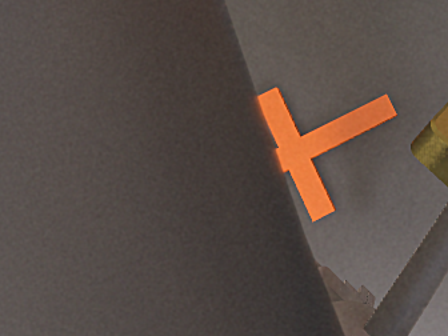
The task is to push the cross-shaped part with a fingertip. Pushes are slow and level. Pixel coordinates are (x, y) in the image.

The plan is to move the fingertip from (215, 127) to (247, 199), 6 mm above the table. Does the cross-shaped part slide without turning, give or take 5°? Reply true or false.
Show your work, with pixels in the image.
In the image, it goes mostly down.
The center of mass is at (295, 153).
The push's line passes left of the center of mass.
Pushing down, left of the center of mass, turns it counterclockwise.
Answer: false
